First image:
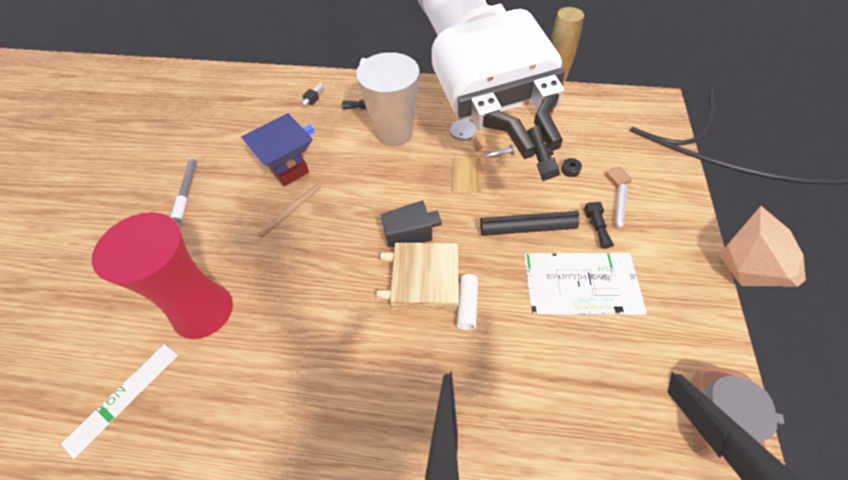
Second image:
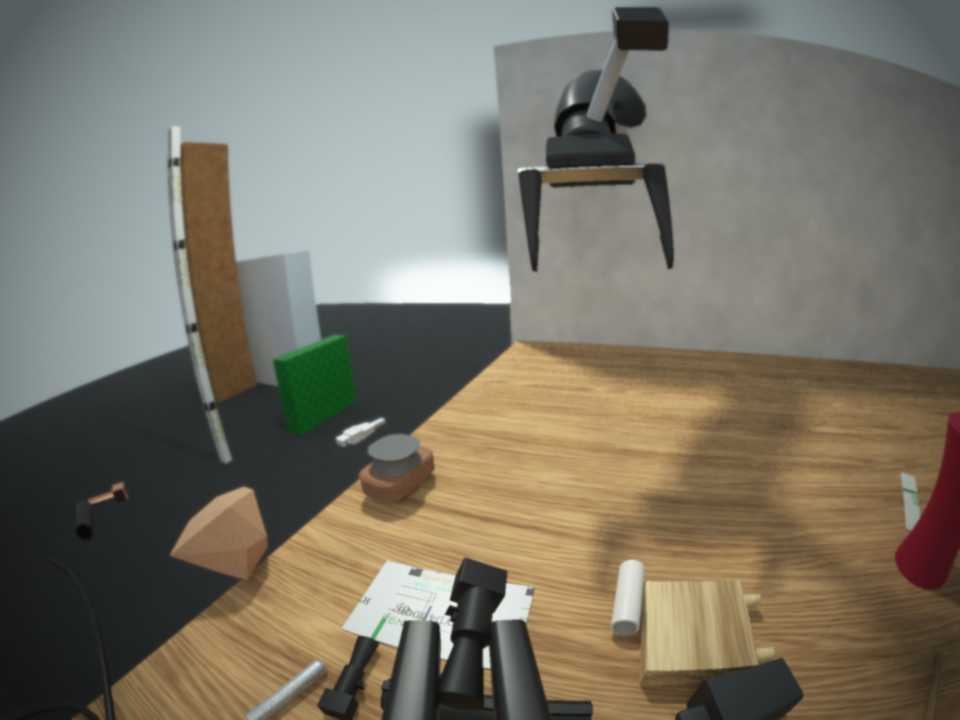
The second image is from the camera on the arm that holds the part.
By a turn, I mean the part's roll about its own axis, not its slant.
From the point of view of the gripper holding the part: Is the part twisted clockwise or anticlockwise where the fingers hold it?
Clockwise
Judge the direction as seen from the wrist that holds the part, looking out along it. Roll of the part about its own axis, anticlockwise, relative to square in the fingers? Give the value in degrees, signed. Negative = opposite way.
-19
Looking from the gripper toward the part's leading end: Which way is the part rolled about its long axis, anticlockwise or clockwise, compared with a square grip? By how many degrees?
Clockwise, 19°
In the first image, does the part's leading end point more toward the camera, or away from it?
Toward
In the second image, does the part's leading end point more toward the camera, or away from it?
Away
